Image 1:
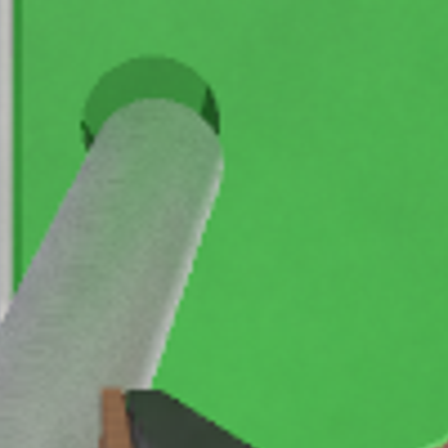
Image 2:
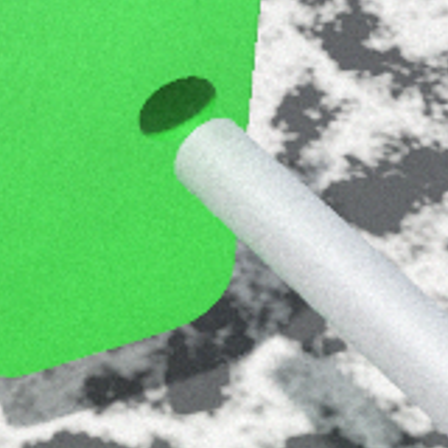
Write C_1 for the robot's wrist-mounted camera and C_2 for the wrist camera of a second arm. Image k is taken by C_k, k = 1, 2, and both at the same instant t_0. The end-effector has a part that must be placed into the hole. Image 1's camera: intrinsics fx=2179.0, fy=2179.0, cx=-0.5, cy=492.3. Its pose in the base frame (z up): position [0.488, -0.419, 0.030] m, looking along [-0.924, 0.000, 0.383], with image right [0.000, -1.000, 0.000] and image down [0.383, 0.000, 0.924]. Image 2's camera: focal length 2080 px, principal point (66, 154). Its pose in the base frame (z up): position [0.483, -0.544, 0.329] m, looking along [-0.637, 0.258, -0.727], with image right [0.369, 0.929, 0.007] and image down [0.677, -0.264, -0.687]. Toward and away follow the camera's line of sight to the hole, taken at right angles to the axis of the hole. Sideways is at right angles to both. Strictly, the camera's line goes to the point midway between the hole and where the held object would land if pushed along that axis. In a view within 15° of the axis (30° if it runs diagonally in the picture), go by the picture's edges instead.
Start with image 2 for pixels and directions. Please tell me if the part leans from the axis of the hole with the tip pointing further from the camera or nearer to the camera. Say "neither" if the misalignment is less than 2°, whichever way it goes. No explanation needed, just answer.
neither
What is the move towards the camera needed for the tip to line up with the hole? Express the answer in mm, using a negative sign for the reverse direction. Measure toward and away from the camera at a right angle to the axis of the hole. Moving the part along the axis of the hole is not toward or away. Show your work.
Image 2: tip at (207, 151), hole at (177, 109)
Image 1: tip at (157, 162), hole at (150, 124)
Let g be the gap along the axis, d the offset away from image 2's camera, and s the offset to the right in image 2
s ≈ 0.5 mm
In image 2 it looks 8.4 mm out along the axis: 0.78 g + 0.63 d = 8.4
In image 1 it looks 3.7 mm out along the axis: 0.23 g - 0.97 d + 0.12 s = 3.7
Solving: g = 11.6 mm, d = -1.0 mm
Answer: -1.0
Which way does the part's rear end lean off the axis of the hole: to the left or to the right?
right
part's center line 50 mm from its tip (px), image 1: (69, 369)
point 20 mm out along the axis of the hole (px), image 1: (163, 172)
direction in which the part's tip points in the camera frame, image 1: [0.20, -0.46, 0.86]
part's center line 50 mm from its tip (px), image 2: (406, 336)
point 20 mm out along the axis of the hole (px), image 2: (227, 192)
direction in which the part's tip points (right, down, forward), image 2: [-0.55, -0.54, 0.64]
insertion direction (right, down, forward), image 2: [-0.37, -0.68, 0.64]
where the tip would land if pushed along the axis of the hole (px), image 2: (178, 104)
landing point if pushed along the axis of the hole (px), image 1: (149, 135)
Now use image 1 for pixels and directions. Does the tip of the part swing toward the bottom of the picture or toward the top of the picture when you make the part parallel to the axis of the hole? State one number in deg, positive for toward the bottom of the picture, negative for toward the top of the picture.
5
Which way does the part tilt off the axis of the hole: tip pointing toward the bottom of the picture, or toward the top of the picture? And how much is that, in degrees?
up, 5°
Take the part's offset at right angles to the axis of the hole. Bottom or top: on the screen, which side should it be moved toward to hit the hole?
top
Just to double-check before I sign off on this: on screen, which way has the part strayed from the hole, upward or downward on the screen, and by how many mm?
Downward, 1.1 mm
